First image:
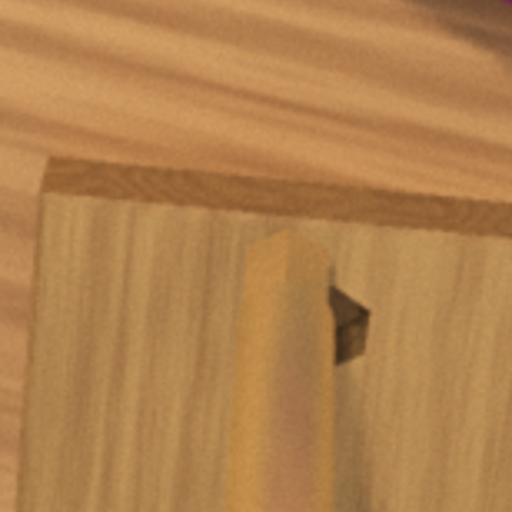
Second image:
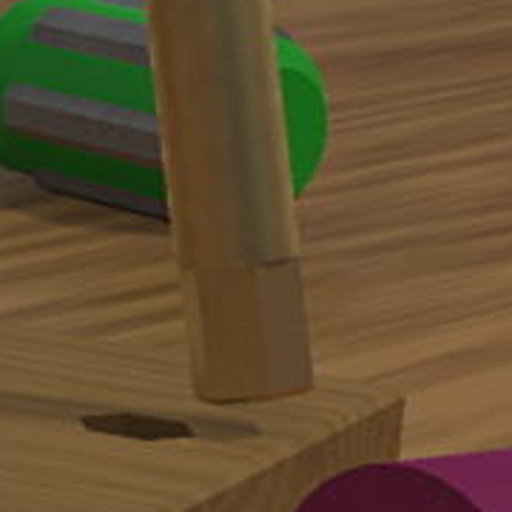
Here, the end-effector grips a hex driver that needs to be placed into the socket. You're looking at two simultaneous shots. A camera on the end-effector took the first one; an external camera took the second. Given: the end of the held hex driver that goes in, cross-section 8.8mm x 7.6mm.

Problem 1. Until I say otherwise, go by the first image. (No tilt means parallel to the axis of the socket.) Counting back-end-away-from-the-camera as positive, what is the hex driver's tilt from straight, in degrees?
13 degrees

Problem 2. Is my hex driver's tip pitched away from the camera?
No.

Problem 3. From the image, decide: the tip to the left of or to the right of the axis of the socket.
left

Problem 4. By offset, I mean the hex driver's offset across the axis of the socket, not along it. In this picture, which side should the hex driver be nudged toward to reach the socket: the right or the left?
It should be nudged toward the right.

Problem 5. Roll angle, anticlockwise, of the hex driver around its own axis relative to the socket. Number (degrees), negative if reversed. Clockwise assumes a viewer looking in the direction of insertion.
6

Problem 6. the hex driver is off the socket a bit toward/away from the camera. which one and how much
toward, 8 mm

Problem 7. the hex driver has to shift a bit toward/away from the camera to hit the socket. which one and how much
away, 8 mm

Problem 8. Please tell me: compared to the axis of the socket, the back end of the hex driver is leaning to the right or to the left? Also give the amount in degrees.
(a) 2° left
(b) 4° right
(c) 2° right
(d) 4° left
d

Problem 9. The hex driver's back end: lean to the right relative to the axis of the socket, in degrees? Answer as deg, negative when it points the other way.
-4

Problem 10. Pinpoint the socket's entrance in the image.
[327, 329]

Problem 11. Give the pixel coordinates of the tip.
[287, 265]

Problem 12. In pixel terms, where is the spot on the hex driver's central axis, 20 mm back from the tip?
[283, 387]

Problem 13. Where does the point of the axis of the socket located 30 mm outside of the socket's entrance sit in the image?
[343, 453]

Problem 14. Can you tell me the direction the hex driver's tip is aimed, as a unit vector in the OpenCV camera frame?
[0.05, -0.57, 0.82]

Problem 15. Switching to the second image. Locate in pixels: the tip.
[254, 397]

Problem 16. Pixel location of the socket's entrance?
[136, 426]

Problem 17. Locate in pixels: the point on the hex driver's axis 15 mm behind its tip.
[229, 192]

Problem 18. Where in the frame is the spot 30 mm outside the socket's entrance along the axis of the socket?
[177, 15]

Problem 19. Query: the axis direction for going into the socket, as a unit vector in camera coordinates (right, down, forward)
[-0.05, 0.98, 0.21]

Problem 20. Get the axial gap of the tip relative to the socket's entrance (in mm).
3

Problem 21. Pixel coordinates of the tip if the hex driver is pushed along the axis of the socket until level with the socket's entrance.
[250, 431]

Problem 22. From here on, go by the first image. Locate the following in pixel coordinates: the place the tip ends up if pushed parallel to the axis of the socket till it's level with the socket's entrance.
[286, 257]

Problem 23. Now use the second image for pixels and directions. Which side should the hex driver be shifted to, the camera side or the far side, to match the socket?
The camera side, 2 mm.

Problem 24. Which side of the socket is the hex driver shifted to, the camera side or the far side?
The far side, 2 mm.

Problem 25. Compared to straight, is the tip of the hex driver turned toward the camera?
Yes
